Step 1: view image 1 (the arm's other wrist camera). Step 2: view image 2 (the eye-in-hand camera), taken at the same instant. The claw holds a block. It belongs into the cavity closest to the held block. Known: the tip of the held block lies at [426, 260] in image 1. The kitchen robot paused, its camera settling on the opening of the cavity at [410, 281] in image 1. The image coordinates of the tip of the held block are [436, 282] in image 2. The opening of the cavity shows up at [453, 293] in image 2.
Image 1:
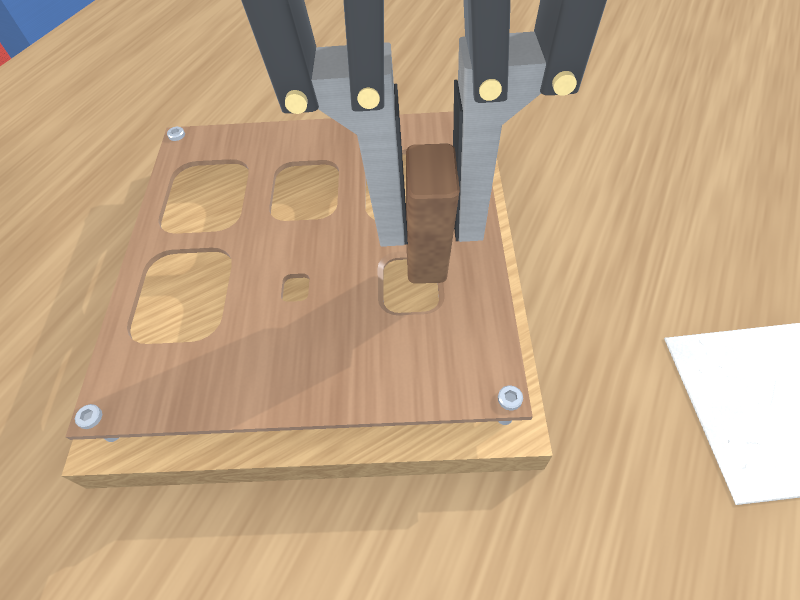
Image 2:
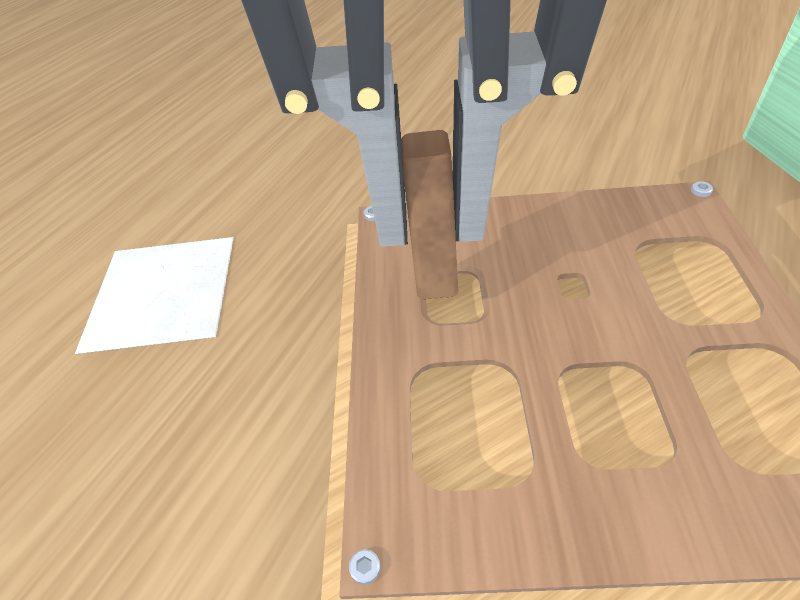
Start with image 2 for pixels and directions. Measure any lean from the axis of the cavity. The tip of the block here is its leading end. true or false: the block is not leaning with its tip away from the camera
true
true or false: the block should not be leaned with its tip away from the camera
false
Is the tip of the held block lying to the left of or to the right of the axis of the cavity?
Left
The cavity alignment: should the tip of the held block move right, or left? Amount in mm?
5.3 mm right
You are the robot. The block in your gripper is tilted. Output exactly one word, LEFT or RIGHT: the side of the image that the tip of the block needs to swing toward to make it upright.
LEFT
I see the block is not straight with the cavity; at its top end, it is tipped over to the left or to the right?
It is tipped to the left.
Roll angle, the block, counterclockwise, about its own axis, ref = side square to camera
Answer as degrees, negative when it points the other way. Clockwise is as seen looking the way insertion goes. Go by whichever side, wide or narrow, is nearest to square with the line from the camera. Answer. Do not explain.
0
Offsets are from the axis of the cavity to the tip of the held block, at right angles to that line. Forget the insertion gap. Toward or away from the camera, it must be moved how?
Away from the camera
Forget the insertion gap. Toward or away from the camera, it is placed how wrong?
Too much toward the camera
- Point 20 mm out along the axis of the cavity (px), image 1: [408, 242]
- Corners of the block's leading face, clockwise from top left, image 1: [408, 240], [442, 239], [445, 281], [410, 282]
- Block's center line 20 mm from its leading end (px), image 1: [428, 225]
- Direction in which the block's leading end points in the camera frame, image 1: [0.01, 0.43, 0.90]
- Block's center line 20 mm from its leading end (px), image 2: [432, 227]
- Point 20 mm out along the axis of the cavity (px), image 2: [453, 247]
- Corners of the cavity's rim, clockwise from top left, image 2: [424, 271], [477, 267], [486, 318], [427, 322]
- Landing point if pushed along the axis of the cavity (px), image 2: [437, 299]
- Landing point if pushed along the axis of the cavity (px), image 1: [426, 275]
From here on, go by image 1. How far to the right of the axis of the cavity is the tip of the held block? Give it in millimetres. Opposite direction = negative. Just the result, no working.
5.4
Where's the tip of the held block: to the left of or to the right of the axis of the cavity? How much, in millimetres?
5.4 mm right
